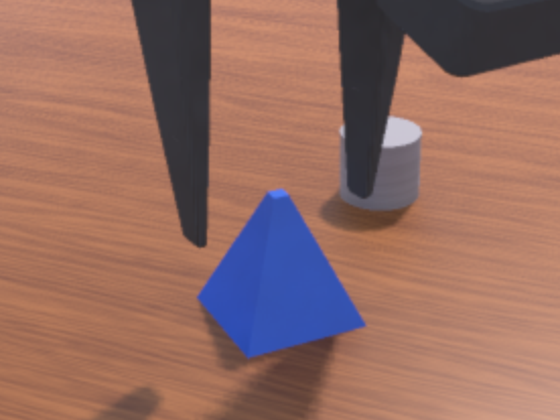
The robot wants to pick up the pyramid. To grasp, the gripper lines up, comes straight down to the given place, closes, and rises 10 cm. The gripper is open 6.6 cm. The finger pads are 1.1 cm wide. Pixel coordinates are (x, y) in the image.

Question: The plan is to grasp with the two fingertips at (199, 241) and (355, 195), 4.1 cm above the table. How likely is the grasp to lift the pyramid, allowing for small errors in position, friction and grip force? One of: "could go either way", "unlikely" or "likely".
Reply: could go either way
